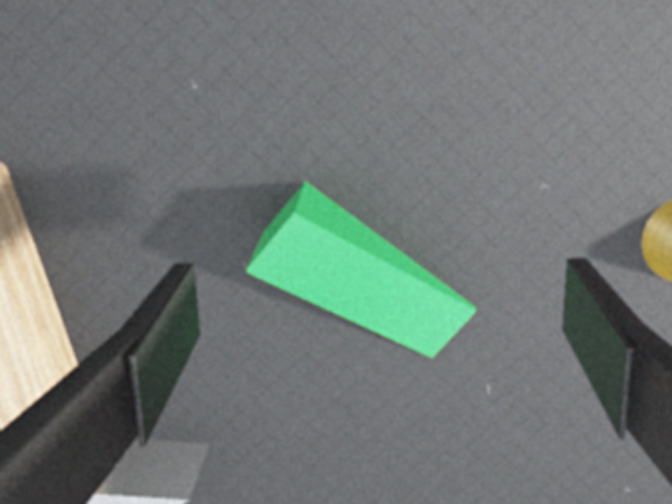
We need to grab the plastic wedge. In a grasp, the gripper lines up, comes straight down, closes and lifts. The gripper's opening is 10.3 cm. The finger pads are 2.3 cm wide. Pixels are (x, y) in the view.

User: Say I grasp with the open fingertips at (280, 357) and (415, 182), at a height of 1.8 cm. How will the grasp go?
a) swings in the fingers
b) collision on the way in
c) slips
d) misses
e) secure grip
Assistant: e
